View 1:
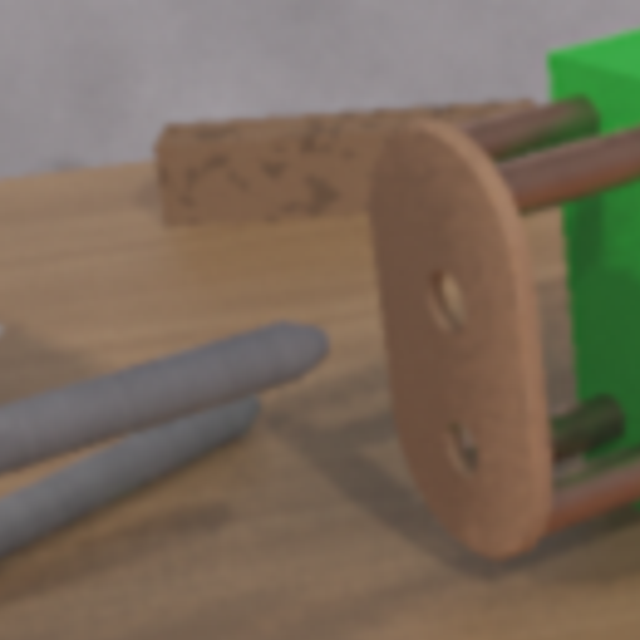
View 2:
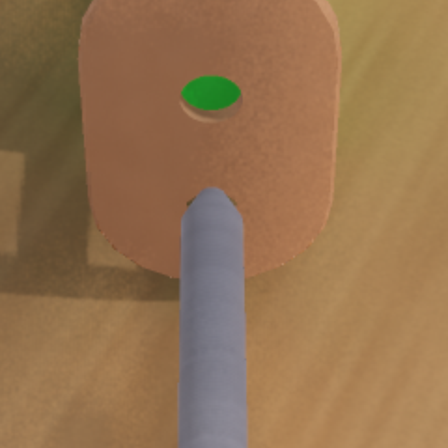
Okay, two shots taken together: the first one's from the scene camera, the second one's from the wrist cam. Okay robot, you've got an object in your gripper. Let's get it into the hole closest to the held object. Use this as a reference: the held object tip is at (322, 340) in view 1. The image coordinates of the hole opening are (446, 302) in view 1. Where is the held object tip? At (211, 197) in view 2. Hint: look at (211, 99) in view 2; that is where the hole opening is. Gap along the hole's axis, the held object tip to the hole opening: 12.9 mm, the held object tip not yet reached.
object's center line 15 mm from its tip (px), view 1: (168, 388)
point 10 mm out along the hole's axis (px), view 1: (351, 331)
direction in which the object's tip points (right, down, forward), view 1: [0.76, -0.29, 0.58]
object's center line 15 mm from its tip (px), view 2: (212, 326)
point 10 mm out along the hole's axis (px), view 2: (211, 174)
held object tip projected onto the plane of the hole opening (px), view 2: (211, 99)
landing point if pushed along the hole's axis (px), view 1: (446, 302)

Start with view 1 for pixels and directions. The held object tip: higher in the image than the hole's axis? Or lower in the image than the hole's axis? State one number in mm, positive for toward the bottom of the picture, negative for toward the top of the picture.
0.0
